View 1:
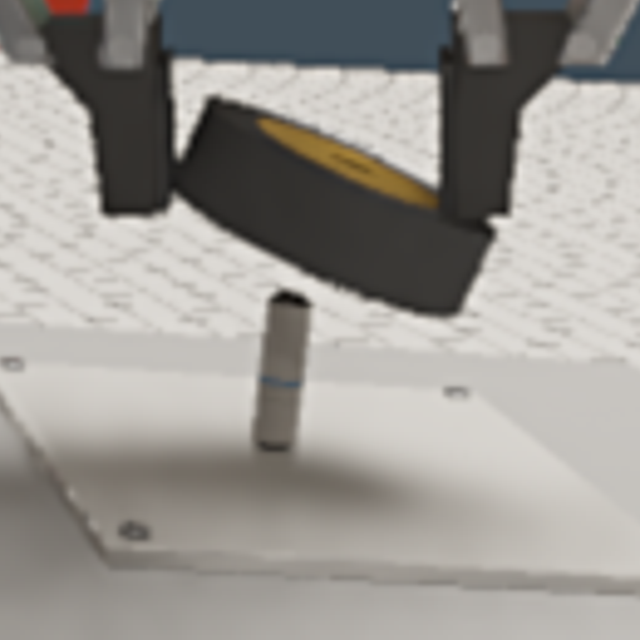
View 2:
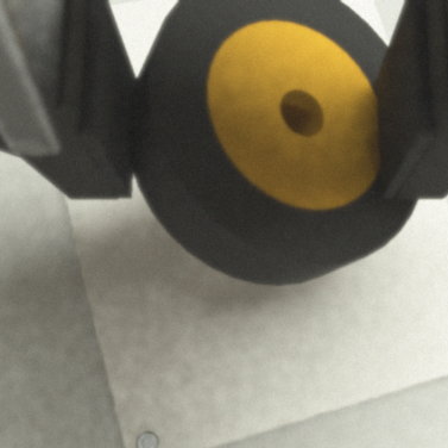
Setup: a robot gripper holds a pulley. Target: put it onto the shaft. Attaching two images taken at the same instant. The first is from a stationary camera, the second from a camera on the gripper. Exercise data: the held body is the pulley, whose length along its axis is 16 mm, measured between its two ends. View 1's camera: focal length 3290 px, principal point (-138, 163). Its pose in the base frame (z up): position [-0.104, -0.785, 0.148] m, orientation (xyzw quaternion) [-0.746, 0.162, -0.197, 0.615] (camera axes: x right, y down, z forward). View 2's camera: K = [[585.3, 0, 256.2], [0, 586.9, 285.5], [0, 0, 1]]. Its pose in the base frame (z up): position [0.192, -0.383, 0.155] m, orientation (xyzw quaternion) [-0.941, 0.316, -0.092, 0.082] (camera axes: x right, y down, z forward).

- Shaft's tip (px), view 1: (291, 291)
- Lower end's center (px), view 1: (311, 250)
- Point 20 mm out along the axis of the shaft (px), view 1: (305, 176)
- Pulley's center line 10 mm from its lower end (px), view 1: (336, 196)
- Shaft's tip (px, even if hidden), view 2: (244, 119)
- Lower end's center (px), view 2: (262, 151)
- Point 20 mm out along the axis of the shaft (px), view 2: (255, 65)
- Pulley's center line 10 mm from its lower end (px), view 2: (285, 128)
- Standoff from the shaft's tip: 9.6 mm
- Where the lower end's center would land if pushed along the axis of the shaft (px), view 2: (256, 171)
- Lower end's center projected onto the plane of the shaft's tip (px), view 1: (304, 306)
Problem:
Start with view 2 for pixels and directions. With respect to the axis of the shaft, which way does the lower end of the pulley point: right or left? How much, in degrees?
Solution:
17° left
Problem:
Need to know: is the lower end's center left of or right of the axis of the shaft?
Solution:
Right
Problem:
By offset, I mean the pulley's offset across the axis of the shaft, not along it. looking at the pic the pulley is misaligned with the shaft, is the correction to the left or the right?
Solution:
to the left
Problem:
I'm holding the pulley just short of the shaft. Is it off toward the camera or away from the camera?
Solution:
It's off toward the camera.
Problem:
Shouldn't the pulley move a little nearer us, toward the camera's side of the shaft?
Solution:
No
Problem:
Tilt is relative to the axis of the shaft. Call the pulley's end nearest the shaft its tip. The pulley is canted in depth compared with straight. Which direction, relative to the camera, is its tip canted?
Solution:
Toward the camera
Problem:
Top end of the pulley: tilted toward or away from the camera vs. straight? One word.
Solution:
away
